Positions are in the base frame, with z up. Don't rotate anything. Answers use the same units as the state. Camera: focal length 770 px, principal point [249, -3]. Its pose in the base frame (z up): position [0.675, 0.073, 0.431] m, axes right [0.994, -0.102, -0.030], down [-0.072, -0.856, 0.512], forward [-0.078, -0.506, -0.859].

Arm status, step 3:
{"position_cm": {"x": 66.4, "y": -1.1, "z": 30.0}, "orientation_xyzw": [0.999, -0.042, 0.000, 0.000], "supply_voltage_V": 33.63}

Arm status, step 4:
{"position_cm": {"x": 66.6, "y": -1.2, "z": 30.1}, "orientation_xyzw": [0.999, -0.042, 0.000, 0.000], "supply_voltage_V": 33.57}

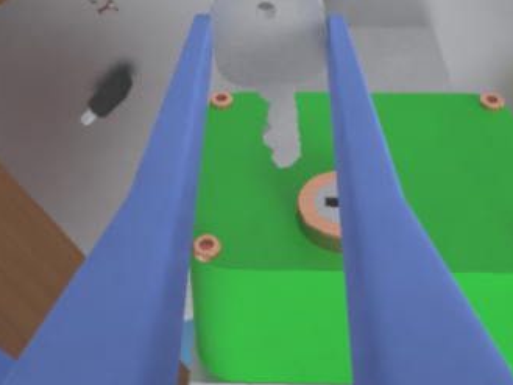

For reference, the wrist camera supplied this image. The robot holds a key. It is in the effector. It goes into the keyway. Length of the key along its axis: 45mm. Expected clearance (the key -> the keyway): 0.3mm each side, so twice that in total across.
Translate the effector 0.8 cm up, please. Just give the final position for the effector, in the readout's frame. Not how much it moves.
{"x": 66.6, "y": -1.2, "z": 30.9}
